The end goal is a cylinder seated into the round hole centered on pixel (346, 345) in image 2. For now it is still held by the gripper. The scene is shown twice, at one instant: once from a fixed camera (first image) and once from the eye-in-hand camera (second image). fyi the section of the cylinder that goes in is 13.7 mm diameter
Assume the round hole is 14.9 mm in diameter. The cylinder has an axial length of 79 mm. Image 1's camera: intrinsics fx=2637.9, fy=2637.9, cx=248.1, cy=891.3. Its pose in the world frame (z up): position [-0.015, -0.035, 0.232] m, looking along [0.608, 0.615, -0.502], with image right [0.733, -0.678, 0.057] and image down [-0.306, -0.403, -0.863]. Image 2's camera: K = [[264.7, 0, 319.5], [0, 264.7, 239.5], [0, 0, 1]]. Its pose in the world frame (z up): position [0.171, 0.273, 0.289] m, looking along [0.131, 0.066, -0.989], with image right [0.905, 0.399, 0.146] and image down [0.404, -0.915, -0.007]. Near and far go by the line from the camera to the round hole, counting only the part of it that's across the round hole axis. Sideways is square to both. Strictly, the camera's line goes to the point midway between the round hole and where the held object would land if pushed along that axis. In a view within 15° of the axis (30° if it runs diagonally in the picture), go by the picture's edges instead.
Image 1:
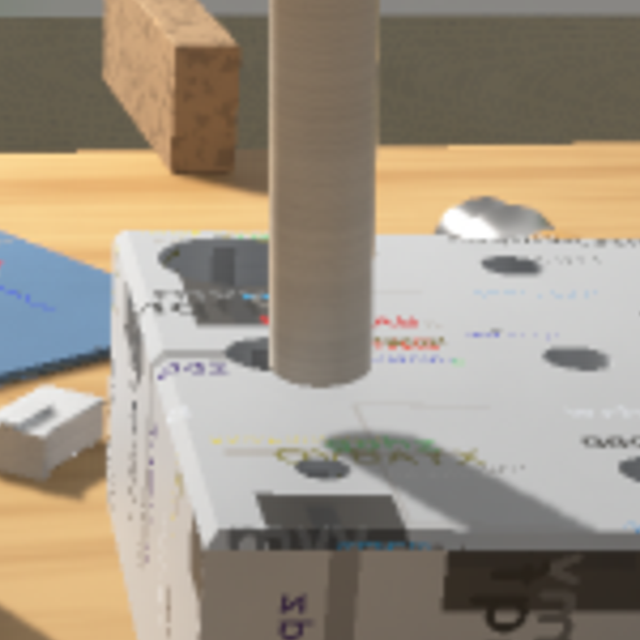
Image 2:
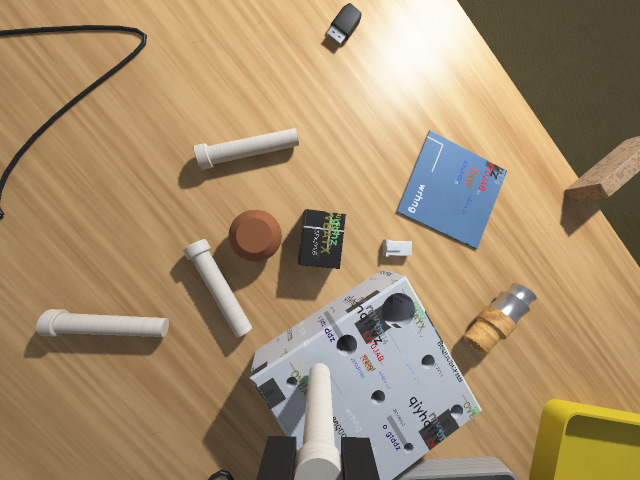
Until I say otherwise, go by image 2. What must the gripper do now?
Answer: Tilt the cylinder's tail end 8 degrees right and 4 degrees farther from the camera, pivoting on its leading end. Move the cylinder 24.6 mm right and 5.0 mm closer to the camera. Then guide it straight in.
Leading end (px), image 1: (320, 363)
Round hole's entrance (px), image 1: (276, 354)
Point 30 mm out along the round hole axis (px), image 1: (289, 144)
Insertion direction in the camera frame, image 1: [-0.06, 0.86, 0.50]
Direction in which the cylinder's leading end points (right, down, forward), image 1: [0.01, 0.79, 0.61]
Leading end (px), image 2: (319, 373)
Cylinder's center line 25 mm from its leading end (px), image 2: (319, 395)
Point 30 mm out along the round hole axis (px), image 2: (359, 365)
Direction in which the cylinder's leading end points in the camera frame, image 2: [0.00, 0.01, 1.00]
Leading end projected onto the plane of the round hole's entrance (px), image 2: (317, 368)
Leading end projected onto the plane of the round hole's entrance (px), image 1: (316, 416)
